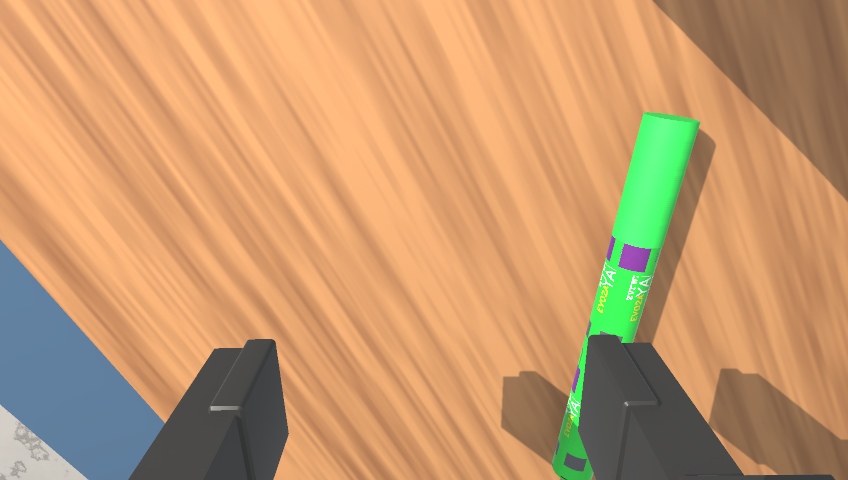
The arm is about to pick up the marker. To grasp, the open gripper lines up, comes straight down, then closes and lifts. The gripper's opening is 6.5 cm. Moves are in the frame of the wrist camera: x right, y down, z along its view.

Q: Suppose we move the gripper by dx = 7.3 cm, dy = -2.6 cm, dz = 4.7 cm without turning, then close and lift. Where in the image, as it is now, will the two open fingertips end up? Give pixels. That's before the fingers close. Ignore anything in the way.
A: (561, 259) and (774, 255)

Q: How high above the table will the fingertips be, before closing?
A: 2.2 cm

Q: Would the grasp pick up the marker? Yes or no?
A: No

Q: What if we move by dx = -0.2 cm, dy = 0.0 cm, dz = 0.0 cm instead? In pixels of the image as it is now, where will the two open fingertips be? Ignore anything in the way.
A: (274, 388) and (573, 384)

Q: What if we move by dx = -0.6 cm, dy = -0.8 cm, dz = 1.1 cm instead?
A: (271, 342) and (544, 339)

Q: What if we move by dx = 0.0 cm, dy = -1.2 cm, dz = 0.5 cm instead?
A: (290, 331) and (577, 327)
